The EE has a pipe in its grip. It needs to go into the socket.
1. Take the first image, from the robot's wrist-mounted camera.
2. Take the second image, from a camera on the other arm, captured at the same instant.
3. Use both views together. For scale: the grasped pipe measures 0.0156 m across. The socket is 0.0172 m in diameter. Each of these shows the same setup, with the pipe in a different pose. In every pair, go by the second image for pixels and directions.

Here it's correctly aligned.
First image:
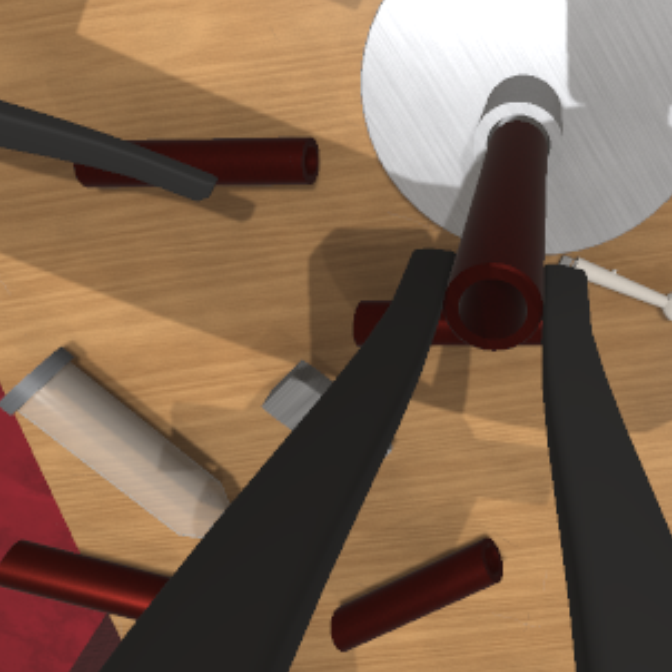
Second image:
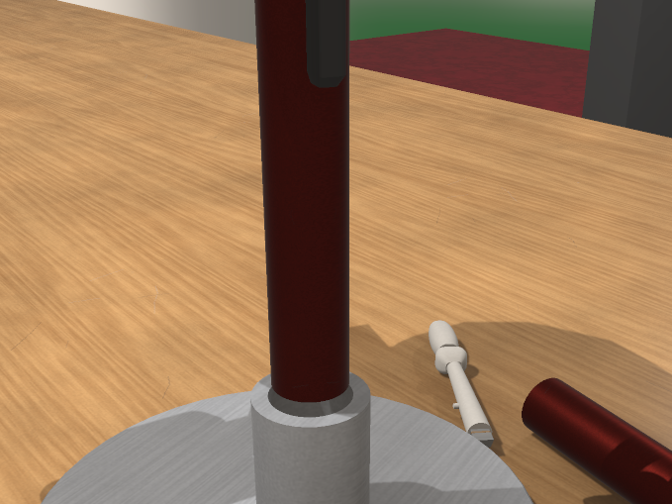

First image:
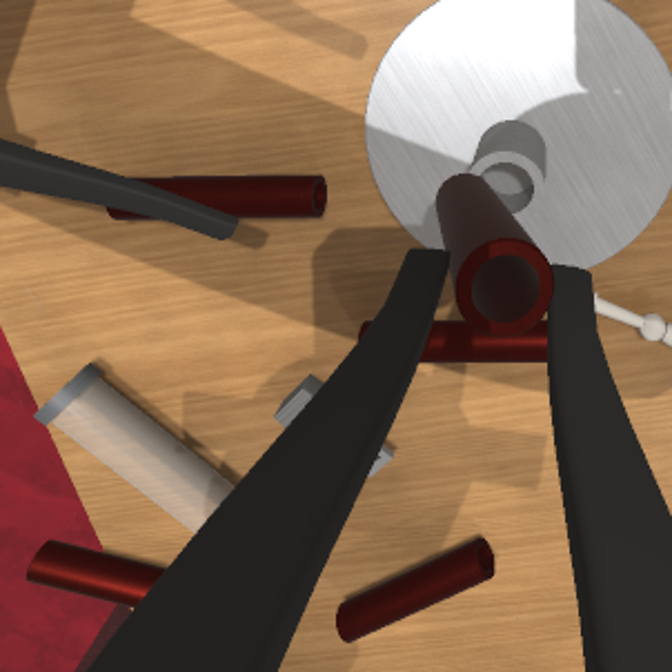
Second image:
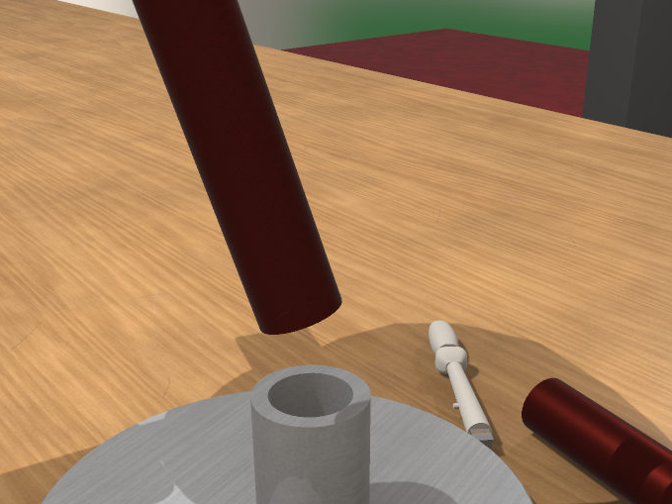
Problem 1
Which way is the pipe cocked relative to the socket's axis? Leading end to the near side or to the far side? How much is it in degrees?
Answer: 6° to the near side
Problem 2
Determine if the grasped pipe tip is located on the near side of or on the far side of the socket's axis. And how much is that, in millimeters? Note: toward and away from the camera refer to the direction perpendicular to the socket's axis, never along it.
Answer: 11 mm to the near side
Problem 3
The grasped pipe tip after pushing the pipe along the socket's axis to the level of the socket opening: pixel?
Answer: (303, 423)
